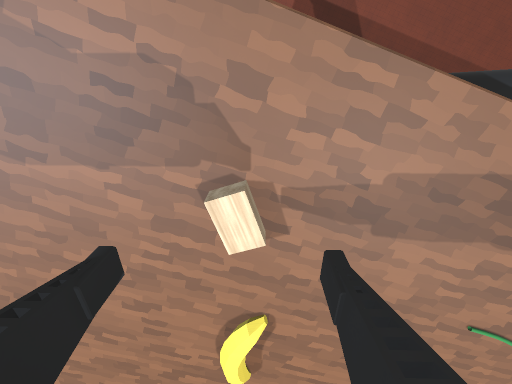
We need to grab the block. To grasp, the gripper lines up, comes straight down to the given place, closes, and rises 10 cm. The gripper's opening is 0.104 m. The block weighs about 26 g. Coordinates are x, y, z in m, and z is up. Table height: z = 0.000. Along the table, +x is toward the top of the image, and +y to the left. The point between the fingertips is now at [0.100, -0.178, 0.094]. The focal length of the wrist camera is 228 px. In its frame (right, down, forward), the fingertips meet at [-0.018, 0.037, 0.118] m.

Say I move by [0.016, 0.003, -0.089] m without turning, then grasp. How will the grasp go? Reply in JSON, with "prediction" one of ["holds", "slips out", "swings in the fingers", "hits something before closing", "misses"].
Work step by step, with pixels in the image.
Open fingertips: [171, 172] and [294, 173]
Their height above the table: 0.005 m
Way in: clear.
The fingers overlap it by 0.017 m from their tips.
They meet a corner or a slope.
That's too steep for friction to hold.
Answer: {"prediction": "slips out"}

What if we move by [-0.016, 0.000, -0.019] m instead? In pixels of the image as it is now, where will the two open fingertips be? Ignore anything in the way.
[144, 259] and [311, 262]

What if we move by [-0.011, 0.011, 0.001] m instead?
[105, 277] and [298, 281]
